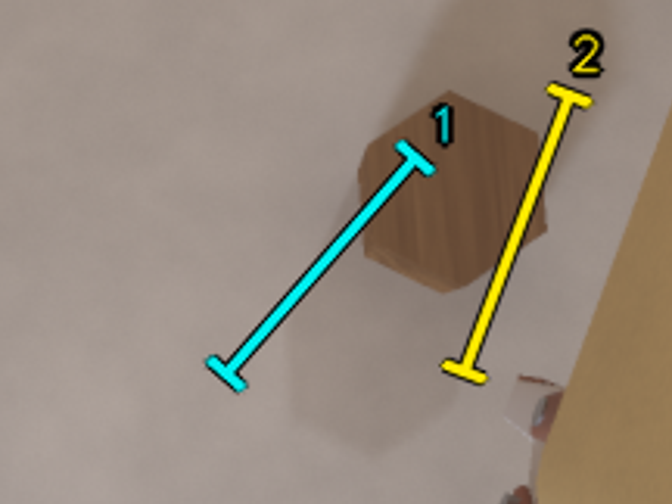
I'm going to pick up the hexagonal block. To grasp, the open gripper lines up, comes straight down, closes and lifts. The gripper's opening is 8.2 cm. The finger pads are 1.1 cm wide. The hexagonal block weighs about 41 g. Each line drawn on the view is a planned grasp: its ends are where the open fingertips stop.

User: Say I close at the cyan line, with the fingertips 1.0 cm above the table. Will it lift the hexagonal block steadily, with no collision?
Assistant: No.
